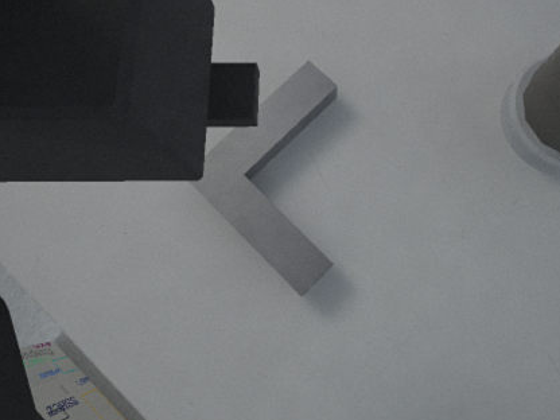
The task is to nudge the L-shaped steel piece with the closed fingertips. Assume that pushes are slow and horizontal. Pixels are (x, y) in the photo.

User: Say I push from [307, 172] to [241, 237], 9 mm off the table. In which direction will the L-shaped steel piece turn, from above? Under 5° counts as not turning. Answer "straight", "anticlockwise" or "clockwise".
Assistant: clockwise
